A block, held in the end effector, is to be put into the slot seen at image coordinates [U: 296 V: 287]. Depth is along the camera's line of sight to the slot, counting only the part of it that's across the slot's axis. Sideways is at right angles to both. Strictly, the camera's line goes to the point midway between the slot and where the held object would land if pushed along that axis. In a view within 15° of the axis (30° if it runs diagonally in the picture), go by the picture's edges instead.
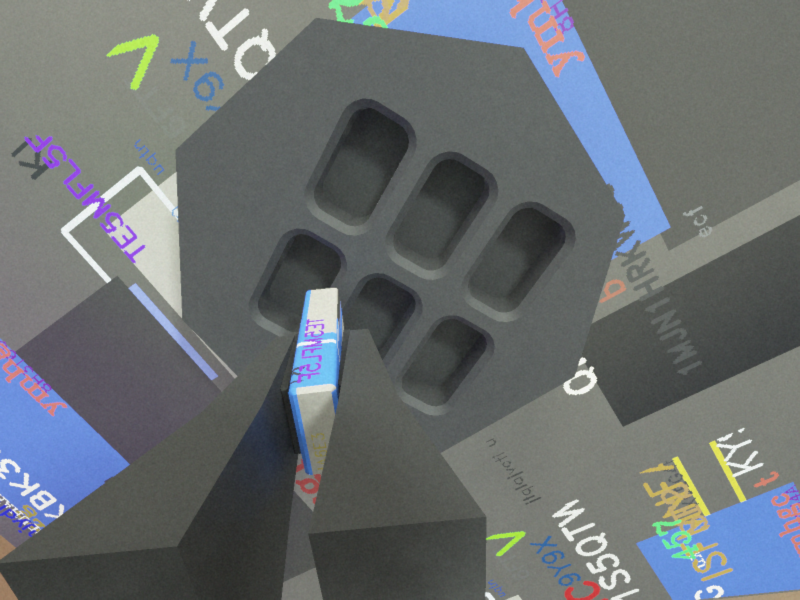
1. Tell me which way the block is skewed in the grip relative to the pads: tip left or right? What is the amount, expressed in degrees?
left, 3°
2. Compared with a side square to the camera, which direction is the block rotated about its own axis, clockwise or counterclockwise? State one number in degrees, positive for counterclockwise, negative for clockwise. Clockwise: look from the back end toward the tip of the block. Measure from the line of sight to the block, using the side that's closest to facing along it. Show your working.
Across its tip, its midline runs from (314, 324) to (340, 321)
Square to the camera, that would run from (314, 322) to (340, 324)
So it's rolled about 11° counterclockwise
=> 11
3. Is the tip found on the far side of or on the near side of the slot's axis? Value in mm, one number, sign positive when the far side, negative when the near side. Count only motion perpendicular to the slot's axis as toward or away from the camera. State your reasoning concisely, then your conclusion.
Tip at (327, 323), slot at (296, 287)
Gap along the axis ≈ 4.2 mm
Pushed straight in, it lands at (330, 317)
Its miss has a component of 8.9 px to the far side
Scale that way ≈ 3.17 px/mm
Offset = 8.9 / 3.17 = 2.8 mm
=> 2.8
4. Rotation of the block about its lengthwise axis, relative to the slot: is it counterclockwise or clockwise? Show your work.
Across its tip, its midline runs from (314, 324) to (340, 321)
Matched to the slot, that would run from (315, 318) to (338, 328)
So it's rolled about 34° counterclockwise
=> counterclockwise
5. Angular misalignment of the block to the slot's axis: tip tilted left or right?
left
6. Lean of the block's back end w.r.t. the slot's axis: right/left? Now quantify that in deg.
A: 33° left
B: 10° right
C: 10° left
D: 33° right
B
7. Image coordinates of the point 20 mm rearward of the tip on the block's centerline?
(324, 362)
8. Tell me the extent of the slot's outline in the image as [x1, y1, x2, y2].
[250, 229, 346, 340]
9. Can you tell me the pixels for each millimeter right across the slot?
3.6
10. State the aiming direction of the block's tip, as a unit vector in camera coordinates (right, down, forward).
[-0.10, -0.43, 0.90]
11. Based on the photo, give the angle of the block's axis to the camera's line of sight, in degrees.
28°
